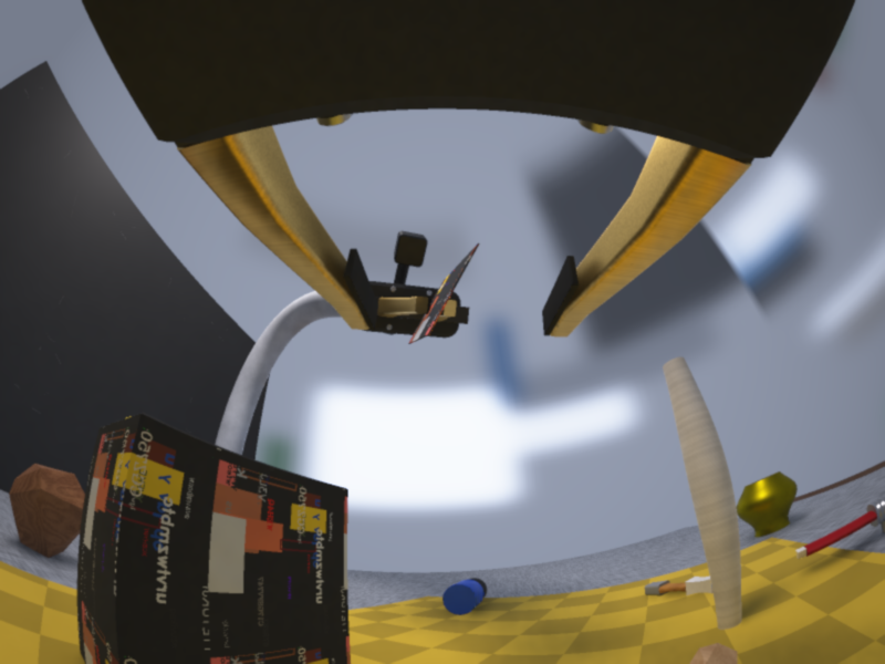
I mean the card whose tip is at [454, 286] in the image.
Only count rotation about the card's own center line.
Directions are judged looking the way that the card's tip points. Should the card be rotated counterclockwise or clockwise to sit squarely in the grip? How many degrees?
Clockwise, 25°
